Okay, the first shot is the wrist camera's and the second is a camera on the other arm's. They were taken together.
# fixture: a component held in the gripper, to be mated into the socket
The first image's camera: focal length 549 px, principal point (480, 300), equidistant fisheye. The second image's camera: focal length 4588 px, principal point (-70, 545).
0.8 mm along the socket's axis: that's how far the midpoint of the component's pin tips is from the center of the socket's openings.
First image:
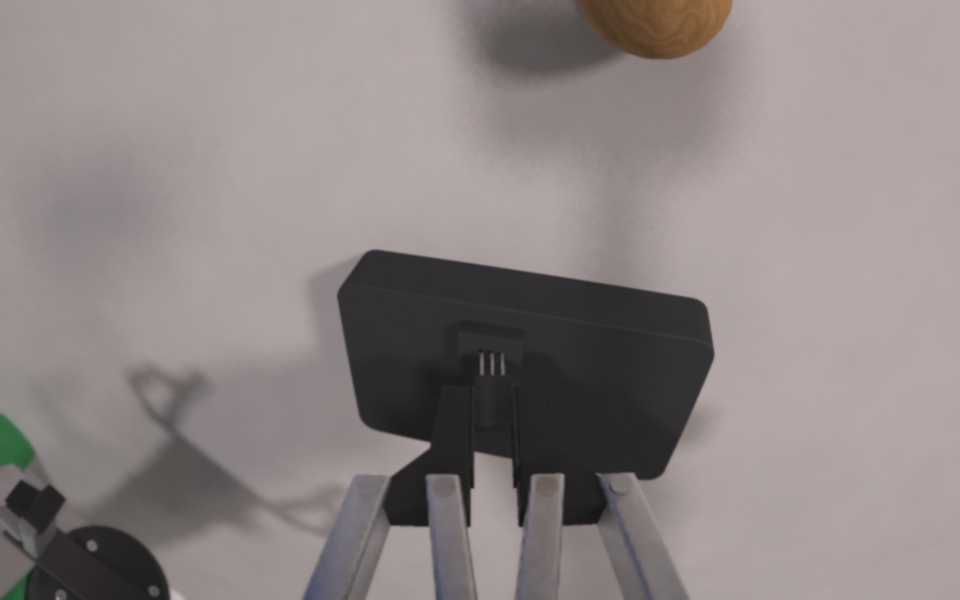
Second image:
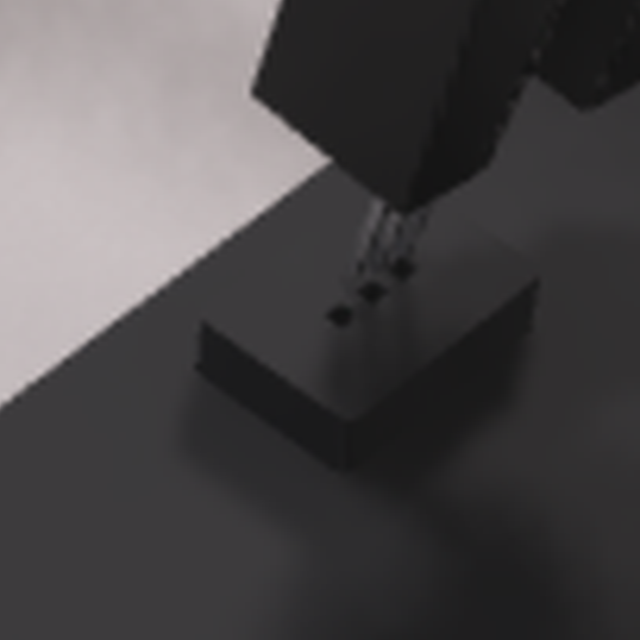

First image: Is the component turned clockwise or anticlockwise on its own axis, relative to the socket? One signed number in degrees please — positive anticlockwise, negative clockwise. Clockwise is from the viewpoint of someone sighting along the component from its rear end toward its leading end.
1

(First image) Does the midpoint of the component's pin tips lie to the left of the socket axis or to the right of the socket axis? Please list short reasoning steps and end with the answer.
Leading end at (492, 353), socket at (489, 352)
Gap along the axis ≈ 0.8 mm
Pushed straight in, it lands at (492, 351)
Its miss has a component of 2.6 px to the right
Scale that way ≈ 3.94 px/mm
Offset = 2.6 / 3.94 = 0.7 mm
Answer: Right

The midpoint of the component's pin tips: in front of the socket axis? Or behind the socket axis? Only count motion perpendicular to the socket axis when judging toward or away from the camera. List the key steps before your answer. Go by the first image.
The first image: leading end at (492, 353), socket at (489, 352)
The second image: leading end at (374, 269), socket at (371, 292)
Let g be the gap along the axis, d the offset away from the first image's camera, and s the offset to the right in the first image
s ≈ 0.7 mm
In the first image it looks 0.1 mm out along the axis: 0.7 g + 0.71 d = 0.1
In the second image it looks 1.3 mm out along the axis: 0.7 g - 0.52 d + 0.49 s = 1.3
Solving: g = 0.8 mm, d = -0.7 mm
Answer: In front
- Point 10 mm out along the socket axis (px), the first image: (481, 380)
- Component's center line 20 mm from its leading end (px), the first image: (493, 421)
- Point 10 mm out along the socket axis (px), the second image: (387, 163)
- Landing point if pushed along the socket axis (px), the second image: (372, 279)
